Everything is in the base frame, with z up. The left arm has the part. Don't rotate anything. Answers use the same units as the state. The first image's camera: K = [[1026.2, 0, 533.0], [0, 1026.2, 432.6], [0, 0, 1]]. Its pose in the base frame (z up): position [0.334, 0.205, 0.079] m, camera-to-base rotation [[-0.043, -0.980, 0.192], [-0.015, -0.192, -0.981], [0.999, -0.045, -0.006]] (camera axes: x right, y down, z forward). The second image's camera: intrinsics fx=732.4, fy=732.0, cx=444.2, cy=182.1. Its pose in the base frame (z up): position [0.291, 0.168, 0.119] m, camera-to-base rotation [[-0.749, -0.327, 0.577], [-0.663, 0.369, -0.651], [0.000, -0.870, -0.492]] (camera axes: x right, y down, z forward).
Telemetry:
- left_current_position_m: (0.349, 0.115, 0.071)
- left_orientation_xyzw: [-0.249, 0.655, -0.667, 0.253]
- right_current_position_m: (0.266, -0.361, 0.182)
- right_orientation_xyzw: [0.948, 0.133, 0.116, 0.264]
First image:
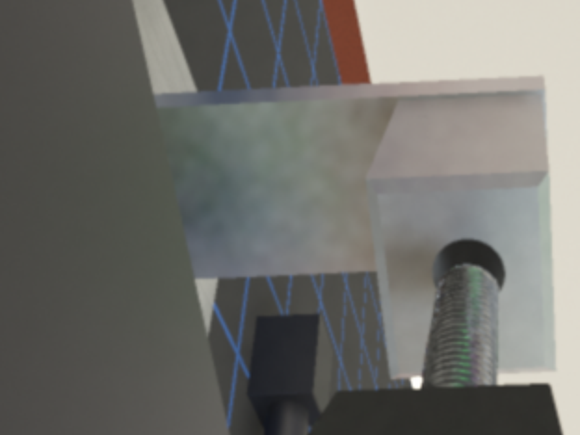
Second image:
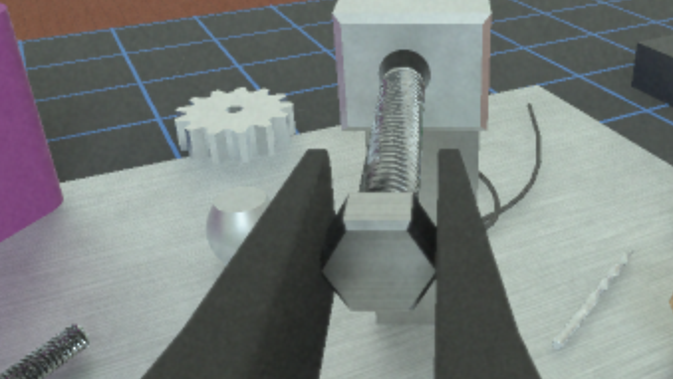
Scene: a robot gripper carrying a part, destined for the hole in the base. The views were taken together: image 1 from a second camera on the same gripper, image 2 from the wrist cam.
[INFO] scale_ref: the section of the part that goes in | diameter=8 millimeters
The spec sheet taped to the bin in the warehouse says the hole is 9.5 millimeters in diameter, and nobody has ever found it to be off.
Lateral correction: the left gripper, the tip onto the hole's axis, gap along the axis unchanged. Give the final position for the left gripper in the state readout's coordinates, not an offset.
(0.349, 0.115, 0.071)
